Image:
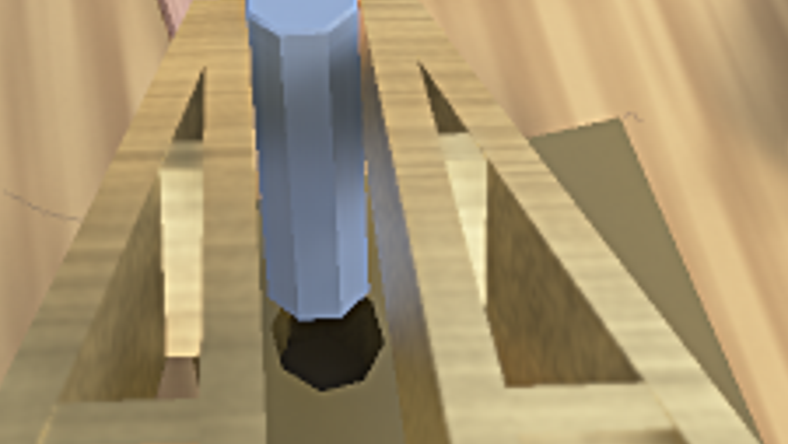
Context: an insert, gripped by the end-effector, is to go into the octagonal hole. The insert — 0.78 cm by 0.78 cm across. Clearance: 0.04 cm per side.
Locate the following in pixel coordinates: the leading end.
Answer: [317, 279]
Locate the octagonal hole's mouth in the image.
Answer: [327, 334]
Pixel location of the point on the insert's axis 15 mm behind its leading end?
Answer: [309, 140]
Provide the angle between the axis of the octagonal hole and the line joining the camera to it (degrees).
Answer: 22°
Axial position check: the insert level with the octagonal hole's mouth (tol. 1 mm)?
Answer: No
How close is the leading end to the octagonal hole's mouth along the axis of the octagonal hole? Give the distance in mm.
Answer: 6.1 mm
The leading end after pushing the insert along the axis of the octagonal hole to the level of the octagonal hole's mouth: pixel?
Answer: [314, 311]
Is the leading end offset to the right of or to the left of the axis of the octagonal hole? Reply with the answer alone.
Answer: Left
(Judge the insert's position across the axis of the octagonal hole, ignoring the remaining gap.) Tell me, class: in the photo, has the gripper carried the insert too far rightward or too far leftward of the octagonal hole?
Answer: It has carried it too far leftward.
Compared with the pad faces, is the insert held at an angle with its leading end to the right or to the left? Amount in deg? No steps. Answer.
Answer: Right, 3°
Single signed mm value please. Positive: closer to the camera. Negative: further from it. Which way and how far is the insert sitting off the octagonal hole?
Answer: -1.6
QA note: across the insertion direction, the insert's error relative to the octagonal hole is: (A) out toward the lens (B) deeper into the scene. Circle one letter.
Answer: B
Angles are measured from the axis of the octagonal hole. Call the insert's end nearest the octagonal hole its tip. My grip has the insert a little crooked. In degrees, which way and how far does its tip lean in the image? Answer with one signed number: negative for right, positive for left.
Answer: -7°
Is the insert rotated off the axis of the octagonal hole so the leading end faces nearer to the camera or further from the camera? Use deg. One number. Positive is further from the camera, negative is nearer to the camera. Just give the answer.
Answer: -16
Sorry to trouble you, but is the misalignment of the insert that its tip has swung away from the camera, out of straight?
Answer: No
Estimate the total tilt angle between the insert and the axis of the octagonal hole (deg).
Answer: 17°
